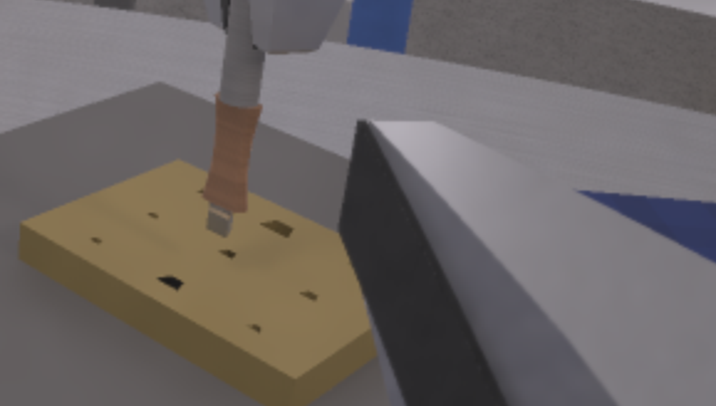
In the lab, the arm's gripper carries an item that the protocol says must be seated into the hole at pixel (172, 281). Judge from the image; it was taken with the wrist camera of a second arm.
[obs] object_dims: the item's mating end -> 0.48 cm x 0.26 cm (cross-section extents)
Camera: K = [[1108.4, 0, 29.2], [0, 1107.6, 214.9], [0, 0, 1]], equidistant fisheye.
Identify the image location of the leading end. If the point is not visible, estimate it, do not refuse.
[220, 231]

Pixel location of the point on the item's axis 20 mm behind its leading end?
[234, 131]

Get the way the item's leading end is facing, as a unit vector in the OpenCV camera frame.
[-0.06, 0.90, 0.44]

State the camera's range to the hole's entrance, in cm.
20.6 cm

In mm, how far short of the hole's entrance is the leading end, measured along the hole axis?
9 mm

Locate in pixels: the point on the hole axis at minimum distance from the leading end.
[176, 241]

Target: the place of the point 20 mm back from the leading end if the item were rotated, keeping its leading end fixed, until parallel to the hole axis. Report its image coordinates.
[232, 133]

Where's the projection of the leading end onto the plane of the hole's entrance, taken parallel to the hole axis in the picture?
[215, 271]

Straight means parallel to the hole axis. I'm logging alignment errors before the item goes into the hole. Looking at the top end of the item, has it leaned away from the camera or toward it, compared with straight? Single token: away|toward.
away

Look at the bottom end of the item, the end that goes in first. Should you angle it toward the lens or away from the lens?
away

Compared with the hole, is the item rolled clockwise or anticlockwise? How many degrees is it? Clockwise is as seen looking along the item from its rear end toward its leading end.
Unclear from this view: somewhere between 10.0° clockwise and 34.0° anticlockwise. A closer look or another angle would help.

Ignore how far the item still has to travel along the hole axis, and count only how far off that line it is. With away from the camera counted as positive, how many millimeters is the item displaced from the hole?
6 mm

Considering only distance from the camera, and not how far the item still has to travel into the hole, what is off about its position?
It is too far from the camera

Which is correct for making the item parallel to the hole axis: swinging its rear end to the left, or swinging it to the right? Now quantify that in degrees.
0.9° left
